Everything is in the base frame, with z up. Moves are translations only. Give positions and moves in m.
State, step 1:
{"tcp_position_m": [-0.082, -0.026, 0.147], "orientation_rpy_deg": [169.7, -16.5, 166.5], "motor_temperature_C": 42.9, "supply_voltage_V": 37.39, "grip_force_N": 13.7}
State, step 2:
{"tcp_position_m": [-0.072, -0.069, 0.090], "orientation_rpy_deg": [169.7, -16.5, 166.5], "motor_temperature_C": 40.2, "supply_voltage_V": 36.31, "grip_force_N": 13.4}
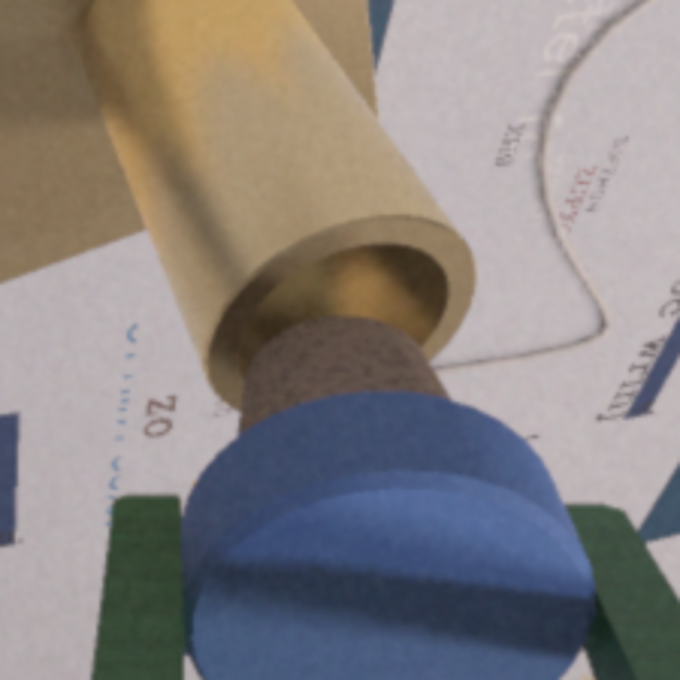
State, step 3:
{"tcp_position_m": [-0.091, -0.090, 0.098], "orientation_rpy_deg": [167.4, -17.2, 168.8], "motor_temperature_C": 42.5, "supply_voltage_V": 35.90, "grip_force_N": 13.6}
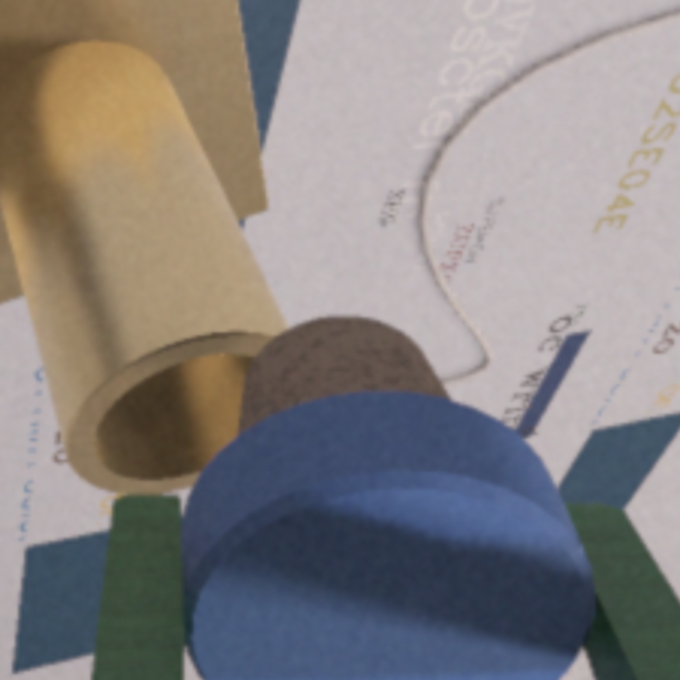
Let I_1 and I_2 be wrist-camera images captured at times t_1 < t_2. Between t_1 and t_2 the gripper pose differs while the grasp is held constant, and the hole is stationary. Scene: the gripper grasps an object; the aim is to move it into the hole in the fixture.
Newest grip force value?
13.6 N
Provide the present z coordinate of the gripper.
0.098 m
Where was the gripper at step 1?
[-0.082, -0.026, 0.147]
